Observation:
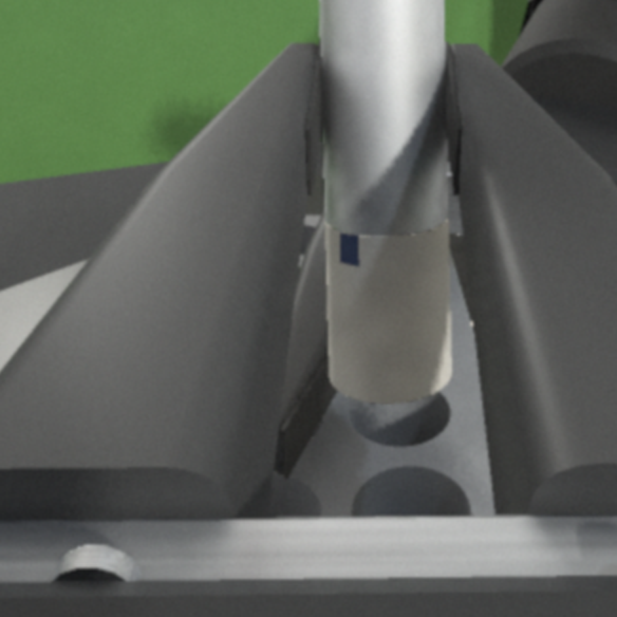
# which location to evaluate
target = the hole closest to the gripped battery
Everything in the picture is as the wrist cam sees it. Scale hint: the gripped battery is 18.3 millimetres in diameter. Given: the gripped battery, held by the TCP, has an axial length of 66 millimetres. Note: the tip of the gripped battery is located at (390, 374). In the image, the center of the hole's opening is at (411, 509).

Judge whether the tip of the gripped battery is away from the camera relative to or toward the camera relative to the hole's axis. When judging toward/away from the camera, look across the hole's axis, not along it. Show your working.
Tip at (390, 374), hole at (411, 509)
Gap along the axis ≈ 25.0 mm
Pushed straight in, it lands at (390, 519)
Its miss has a component of 10.1 px toward the camera
Scale that way ≈ 5.01 px/mm
Offset = 10.1 / 5.01 = 2.0 mm
Answer: Toward
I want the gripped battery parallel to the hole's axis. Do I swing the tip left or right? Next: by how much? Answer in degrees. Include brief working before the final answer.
Tip at (390, 374)
50 mm back along its center line: (382, 41)
If it were straight, that would be at (392, 49)
The difference has a component of 10.3 px left
At about 6.97 px/mm, that's 10.3 / 6.97 = 1.5 mm
Its back end leans asin(1.5 / 50) = 2° that way, so its tip points right
Answer: Left, 2°
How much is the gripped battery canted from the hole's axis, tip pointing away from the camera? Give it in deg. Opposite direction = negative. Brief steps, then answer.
If it were straight, the gripped battery would be seen about 56° from end-on
It's seen about 64° from end-on
Its back end leans 64 - 56 = 8° away from the camera, so its tip points toward the camera
Answer: -8
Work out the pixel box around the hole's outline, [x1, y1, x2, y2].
[351, 466, 471, 559]
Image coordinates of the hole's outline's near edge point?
(411, 559)
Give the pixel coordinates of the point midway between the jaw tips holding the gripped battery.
(383, 71)
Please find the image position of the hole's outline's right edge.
(471, 510)
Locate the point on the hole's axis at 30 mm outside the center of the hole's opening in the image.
(413, 336)
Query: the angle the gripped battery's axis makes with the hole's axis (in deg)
8°
